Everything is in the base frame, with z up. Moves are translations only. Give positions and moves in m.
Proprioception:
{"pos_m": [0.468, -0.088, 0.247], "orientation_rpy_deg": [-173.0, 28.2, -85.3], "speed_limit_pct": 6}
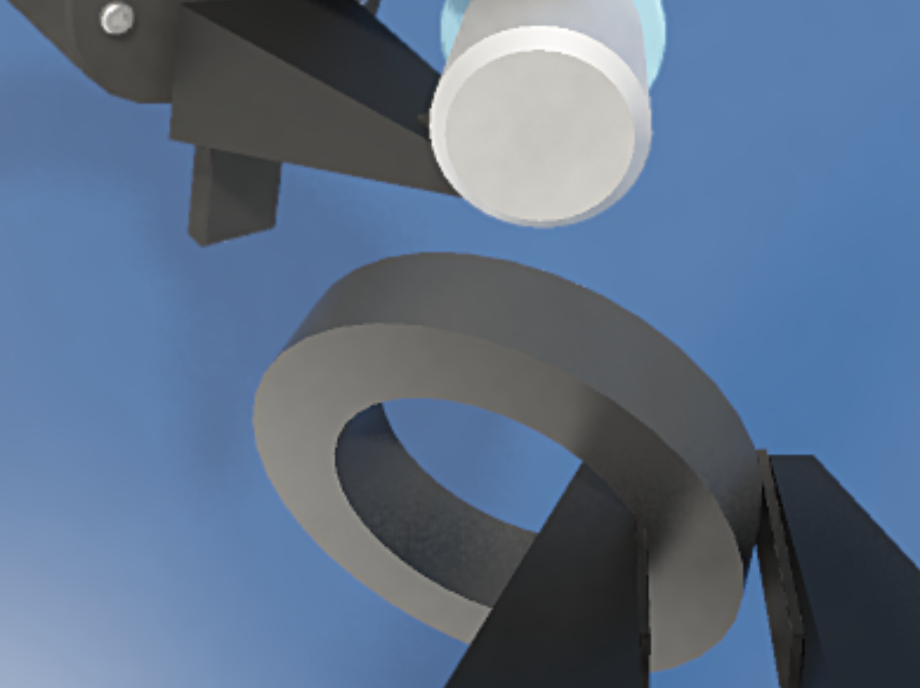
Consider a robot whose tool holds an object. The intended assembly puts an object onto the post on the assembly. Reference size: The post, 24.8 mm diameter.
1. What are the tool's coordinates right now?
[0.468, -0.088, 0.247]
